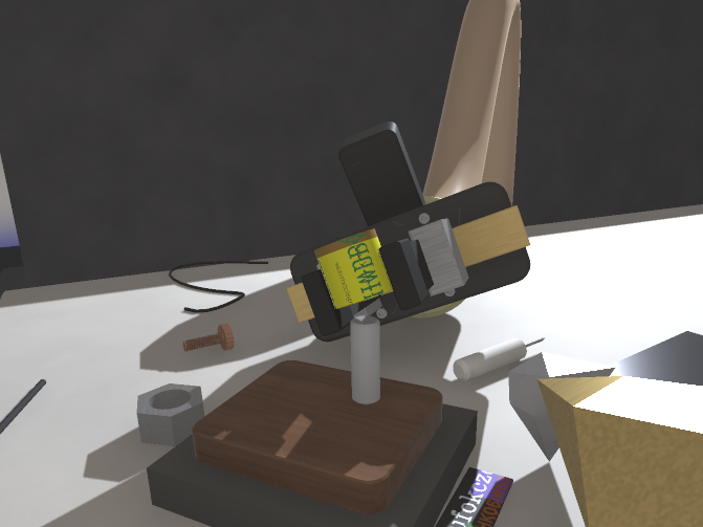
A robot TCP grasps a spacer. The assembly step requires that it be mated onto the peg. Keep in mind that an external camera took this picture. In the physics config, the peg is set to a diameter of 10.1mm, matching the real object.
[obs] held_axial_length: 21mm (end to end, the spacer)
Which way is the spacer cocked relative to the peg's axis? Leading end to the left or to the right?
right
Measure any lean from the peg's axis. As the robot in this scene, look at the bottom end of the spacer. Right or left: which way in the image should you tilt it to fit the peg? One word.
left
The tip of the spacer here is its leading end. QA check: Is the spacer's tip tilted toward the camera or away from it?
The tip is tilted 15° toward the camera.
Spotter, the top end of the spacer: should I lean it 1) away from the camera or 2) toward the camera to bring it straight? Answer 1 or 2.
2
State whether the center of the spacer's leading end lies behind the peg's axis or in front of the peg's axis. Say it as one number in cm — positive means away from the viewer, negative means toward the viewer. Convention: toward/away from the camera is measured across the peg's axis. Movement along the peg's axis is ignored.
0.09
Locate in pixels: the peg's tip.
(364, 320)
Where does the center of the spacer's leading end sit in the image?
(365, 298)
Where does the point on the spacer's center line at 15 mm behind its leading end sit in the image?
(350, 256)
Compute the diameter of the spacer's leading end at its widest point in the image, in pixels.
64 px
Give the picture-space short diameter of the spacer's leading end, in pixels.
4 px
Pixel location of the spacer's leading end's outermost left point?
(335, 309)
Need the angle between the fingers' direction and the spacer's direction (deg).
90°
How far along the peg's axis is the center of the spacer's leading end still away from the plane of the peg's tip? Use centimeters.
0.75 cm
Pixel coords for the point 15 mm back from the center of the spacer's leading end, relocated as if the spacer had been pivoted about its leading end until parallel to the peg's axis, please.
(364, 255)
